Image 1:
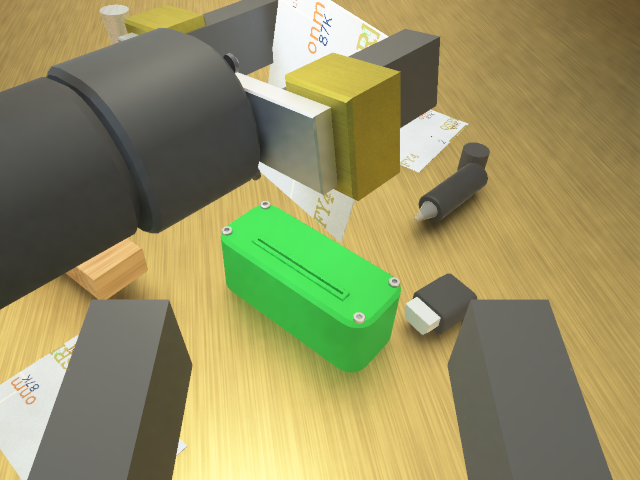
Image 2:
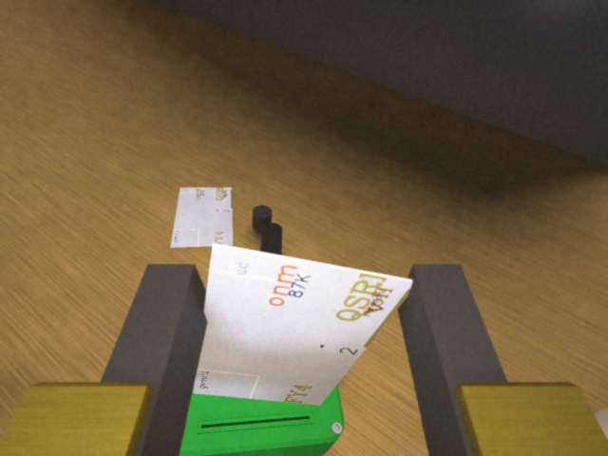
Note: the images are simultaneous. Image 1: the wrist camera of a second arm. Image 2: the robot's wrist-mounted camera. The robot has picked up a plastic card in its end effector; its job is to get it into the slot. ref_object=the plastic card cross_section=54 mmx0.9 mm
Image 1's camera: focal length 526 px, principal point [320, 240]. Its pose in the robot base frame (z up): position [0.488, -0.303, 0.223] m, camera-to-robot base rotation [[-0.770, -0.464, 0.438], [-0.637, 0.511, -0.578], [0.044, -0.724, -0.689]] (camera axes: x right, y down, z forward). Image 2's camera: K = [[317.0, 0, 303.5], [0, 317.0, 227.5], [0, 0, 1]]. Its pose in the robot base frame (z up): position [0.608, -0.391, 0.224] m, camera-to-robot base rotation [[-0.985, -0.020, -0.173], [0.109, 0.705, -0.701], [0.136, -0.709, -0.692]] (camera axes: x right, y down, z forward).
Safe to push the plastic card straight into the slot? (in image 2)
Not yet. Tilt the plastic card's tail end 8 degrees left and 4 degrees down in the image, pivoting on its tip. Turn it 6 degrees counterclockwise, as seen from its tail end. Shift the plastic card 0.12 cm up in the image. Then slide it straight in.
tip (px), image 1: [297, 203]
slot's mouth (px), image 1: [298, 264]
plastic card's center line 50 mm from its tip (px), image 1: [318, 104]
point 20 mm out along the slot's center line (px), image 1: [299, 234]
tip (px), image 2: [259, 398]
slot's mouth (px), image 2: [257, 421]
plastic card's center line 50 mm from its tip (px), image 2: [287, 337]
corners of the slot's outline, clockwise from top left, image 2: [203, 424], [307, 416], [307, 418], [203, 427]
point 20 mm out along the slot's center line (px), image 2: [258, 409]
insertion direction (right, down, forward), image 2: [-0.14, 0.71, 0.69]
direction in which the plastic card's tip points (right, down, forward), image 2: [-0.27, 0.73, 0.63]
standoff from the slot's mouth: 3.88 cm
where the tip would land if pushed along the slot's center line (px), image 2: [256, 424]
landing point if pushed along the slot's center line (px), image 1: [296, 265]
